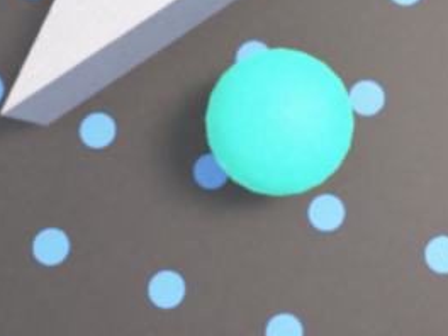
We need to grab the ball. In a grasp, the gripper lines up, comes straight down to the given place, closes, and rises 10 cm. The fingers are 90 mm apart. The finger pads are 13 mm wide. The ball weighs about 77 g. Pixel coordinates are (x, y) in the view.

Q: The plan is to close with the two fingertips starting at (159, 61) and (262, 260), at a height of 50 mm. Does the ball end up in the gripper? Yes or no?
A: No
